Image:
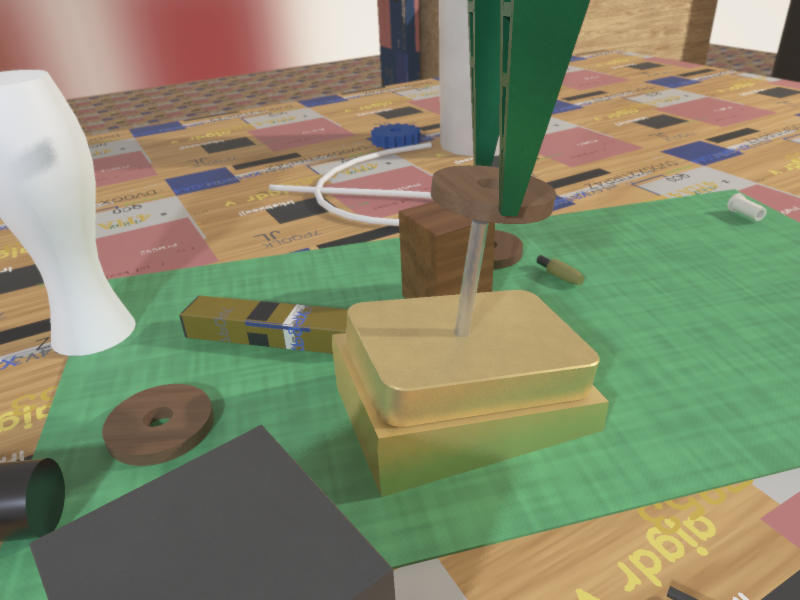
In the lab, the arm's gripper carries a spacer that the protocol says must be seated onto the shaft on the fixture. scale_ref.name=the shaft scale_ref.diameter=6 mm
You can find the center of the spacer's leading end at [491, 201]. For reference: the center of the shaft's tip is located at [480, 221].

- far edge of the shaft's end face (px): [480, 218]
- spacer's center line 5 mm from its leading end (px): [493, 187]
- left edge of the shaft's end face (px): [472, 219]
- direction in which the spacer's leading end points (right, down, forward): [-0.10, 0.88, 0.47]
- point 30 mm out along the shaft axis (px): [494, 137]

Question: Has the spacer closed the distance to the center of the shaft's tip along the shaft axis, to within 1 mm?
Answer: no
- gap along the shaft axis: 8 mm
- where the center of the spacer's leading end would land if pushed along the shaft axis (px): [487, 221]

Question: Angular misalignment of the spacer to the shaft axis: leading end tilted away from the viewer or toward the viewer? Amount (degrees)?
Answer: 0°

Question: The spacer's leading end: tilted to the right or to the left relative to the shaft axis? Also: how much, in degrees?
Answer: 0°

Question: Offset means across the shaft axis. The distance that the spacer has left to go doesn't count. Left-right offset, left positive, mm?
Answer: -3 mm

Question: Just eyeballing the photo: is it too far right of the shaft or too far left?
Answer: It's too far right.
